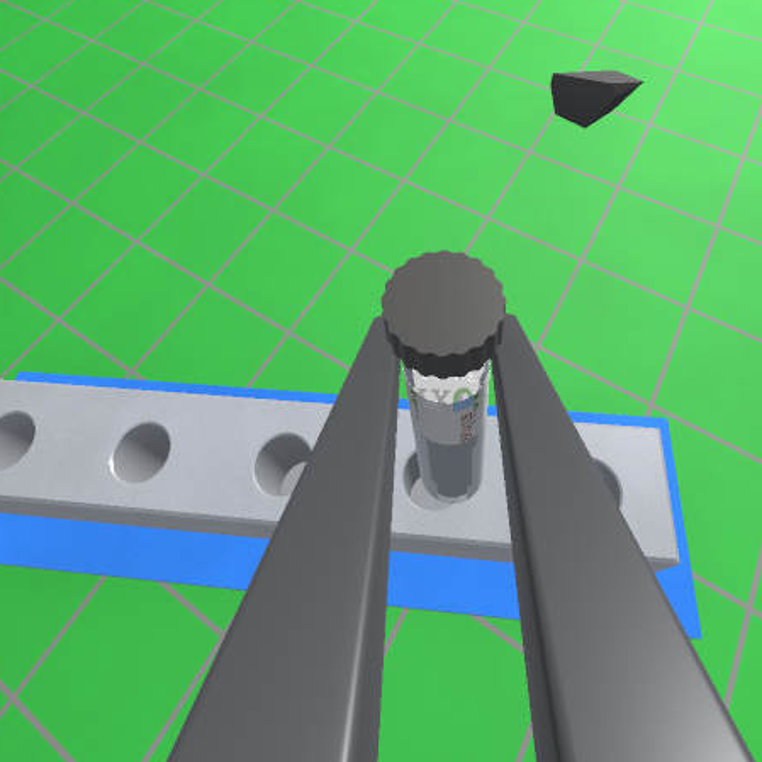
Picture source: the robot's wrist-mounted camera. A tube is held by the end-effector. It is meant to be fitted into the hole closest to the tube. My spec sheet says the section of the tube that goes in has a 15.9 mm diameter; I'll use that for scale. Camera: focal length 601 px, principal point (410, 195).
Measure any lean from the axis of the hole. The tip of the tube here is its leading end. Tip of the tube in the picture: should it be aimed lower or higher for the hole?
higher

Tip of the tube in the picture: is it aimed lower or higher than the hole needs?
lower

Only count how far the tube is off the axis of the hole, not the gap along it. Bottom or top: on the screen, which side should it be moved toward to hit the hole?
top

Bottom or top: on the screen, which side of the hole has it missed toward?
bottom

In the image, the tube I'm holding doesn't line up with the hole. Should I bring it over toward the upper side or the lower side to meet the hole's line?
upper

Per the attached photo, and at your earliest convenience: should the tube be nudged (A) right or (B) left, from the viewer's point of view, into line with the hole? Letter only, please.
B
